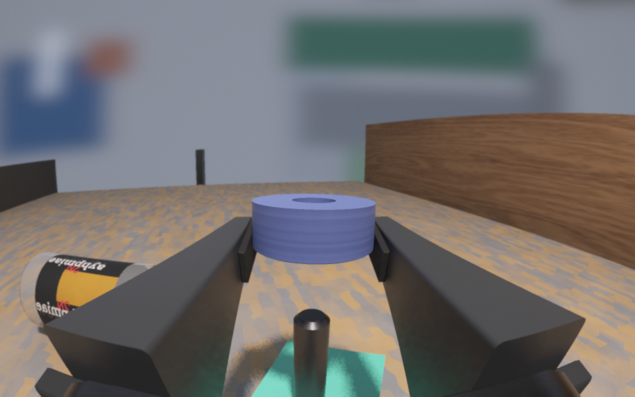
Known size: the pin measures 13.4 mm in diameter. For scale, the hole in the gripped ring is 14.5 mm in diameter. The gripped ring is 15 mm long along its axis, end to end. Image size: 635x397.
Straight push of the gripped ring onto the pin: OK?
No. Swing the gripped ring's rear end 3° toward the viewer, pivoting on its bottom. Move the gripped ring 2.5 mm toward the viewer. Then guide it straight on.
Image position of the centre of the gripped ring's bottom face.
[312, 244]
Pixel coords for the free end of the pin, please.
[311, 315]
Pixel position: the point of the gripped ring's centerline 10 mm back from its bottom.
[313, 215]
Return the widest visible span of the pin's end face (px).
26
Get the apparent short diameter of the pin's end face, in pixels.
13
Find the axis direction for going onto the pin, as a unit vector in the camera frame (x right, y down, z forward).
[-0.01, 0.98, 0.20]
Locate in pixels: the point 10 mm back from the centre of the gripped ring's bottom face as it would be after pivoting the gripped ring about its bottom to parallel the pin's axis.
[313, 216]
